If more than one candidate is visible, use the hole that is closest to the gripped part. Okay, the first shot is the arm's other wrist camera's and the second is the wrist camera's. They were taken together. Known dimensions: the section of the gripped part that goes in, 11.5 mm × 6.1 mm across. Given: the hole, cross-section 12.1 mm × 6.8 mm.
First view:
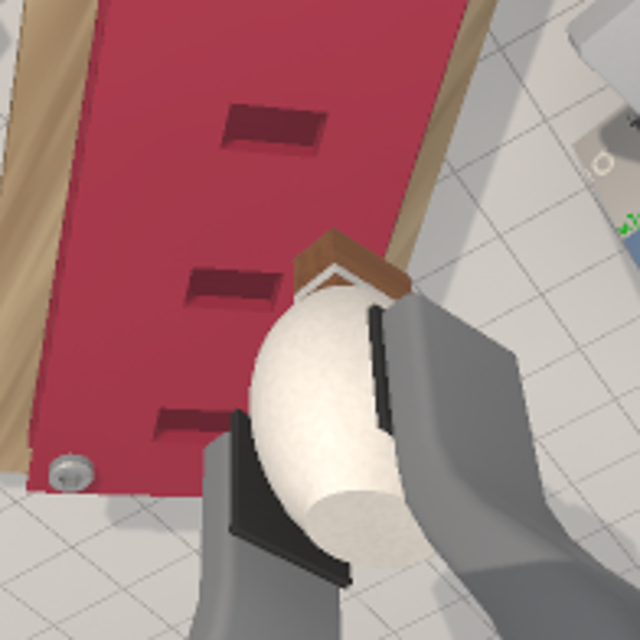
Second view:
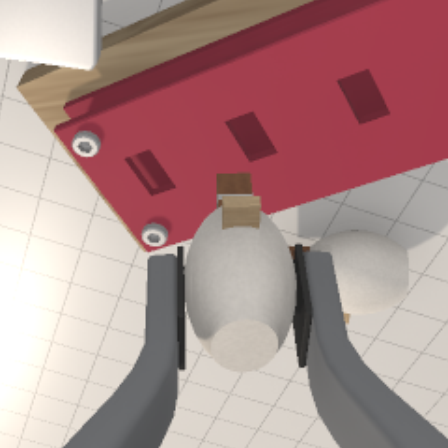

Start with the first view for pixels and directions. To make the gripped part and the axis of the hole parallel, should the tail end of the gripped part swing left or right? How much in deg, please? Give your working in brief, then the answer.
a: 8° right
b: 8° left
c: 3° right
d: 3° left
Tip at [351, 265]
30 mm back along its center line: [371, 501]
If it were straight, that would be at [413, 483]
The difference has a component of 45.2 px left
At about 11.18 px/mm, that's 45.2 / 11.18 = 4.0 mm
Its tail end leans asin(4.0 / 30) = 8° that way, so its tip points right
Answer: a

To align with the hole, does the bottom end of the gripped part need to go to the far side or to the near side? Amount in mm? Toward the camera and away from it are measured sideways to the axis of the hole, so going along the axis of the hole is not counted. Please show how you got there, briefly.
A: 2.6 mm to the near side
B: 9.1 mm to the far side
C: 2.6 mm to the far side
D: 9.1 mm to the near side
The first view: tip at [351, 265], hole at [274, 131]
The second view: tip at [232, 194], hole at [251, 137]
Let g be the gap along the axis, d the offset away from the first view's camera, and s the offset to the right in the first view
s ≈ 4.6 mm
In the first view it looks 16.0 mm out along the axis: 0.58 g + 0.81 d - 0.02 s = 16.0
In the second view it looks 10.9 mm out along the axis: 0.61 g - 0.65 d - 0.45 s = 10.9
Solving: g = 24.1 mm, d = 2.6 mm
Answer: A

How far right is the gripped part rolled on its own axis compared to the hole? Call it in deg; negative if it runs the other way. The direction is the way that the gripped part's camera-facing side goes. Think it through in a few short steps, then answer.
Across its tip, its midline runs from [333, 280] to [370, 250]
Matched to the hole, that would run from [345, 284] to [358, 246]
So it's rolled about 29° right
Answer: +29

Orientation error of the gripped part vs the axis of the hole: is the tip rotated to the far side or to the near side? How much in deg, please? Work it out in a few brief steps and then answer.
If it were straight, the gripped part would be seen about 42° from end-on
It's seen about 45° from end-on
Its tail end leans 45 - 42 = 3° to the far side, so its tip points to the near side
Answer: Near side, 3°

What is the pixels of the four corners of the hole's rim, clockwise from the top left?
[230, 102], [329, 113], [316, 158], [219, 149]

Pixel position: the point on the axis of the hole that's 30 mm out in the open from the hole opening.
[314, 297]

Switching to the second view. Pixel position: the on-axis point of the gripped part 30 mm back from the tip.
[243, 330]

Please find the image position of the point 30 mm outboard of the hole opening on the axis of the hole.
[241, 237]

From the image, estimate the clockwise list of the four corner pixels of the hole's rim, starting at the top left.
[224, 121], [253, 111], [277, 152], [249, 162]

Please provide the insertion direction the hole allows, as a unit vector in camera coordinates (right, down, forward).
[0.11, -0.58, 0.80]

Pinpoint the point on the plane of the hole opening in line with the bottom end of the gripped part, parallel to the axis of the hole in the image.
[241, 118]

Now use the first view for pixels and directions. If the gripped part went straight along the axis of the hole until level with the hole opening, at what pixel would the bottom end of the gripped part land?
[315, 137]

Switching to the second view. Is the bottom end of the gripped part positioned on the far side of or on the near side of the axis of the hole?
Near side

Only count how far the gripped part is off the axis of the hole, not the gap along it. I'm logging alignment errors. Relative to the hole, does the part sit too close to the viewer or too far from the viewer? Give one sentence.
It sits too close to the viewer.
